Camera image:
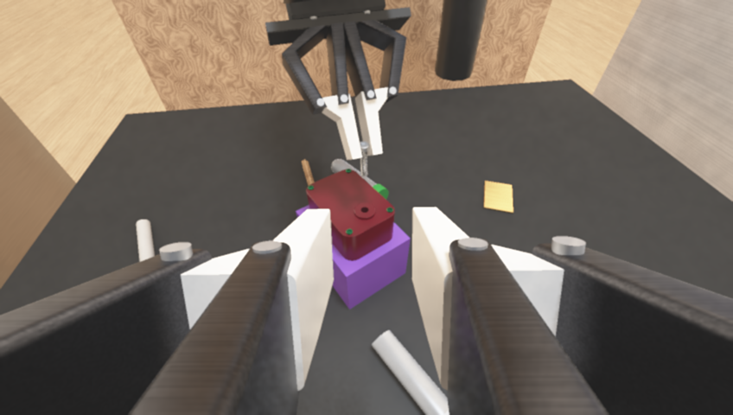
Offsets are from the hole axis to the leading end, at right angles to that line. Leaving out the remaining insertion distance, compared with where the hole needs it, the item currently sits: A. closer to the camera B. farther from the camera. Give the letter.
B
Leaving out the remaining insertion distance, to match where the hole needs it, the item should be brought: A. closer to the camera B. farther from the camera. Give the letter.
A
